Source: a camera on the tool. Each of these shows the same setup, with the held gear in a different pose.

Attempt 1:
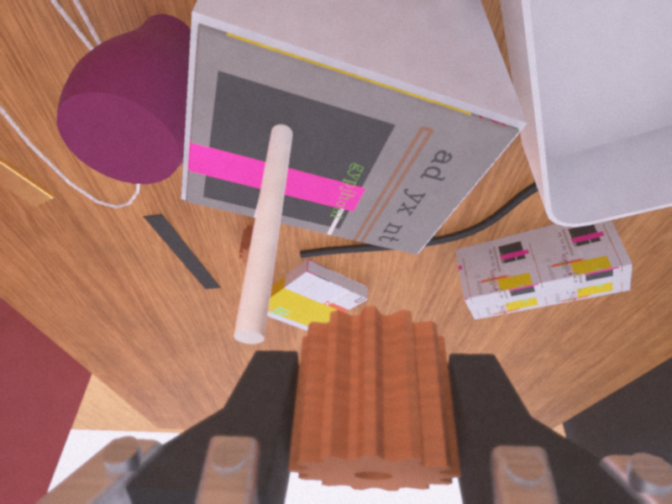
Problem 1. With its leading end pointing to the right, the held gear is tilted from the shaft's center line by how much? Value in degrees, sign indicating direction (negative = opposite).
1.4
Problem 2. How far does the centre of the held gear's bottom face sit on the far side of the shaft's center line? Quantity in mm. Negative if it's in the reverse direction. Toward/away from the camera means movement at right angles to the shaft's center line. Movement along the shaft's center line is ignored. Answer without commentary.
-3
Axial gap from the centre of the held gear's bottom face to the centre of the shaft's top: 1 mm

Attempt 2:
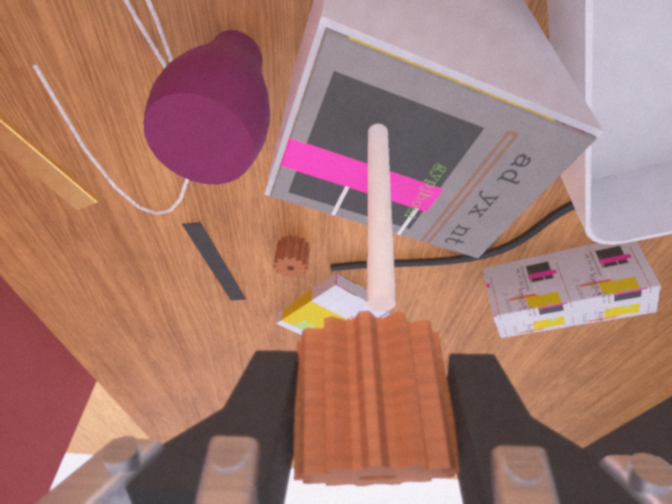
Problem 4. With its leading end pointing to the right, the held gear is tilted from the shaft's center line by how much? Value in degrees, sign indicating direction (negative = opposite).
-4.1
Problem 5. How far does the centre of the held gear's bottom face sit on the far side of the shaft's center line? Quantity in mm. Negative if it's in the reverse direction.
-3
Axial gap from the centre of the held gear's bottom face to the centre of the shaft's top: 11 mm

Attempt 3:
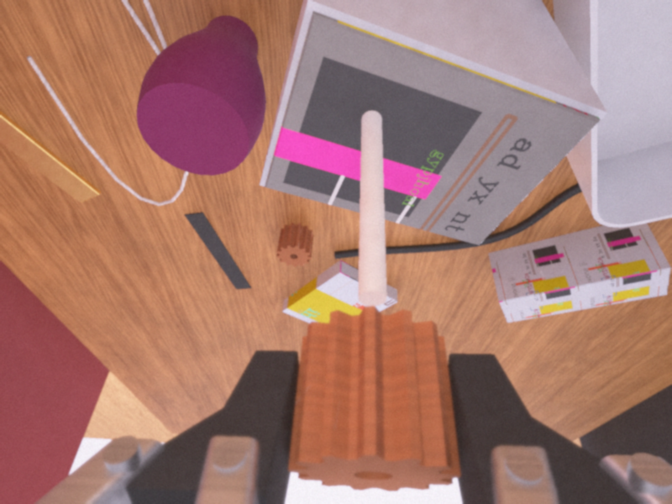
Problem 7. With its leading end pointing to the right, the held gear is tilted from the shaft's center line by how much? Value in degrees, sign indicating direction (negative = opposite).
0.0
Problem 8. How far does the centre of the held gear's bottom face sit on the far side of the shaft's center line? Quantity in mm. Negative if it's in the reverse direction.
0
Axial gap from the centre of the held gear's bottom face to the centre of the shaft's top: 10 mm

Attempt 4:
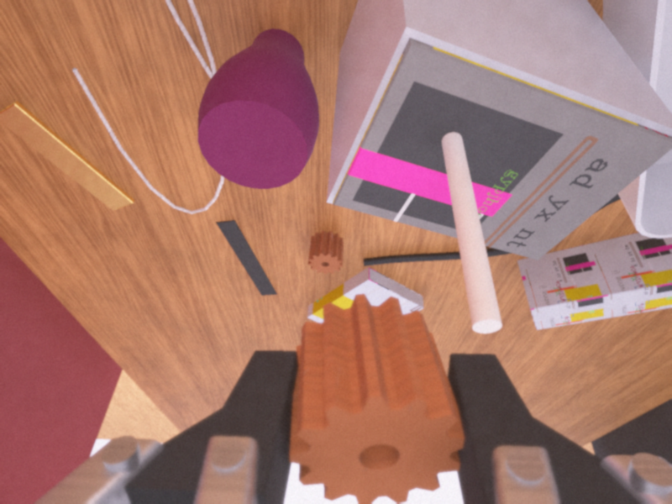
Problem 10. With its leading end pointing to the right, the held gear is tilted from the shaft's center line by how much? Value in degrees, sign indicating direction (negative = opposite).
-9.0
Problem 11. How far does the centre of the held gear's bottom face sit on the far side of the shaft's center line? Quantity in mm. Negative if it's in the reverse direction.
-8
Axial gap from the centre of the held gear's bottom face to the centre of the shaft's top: 7 mm
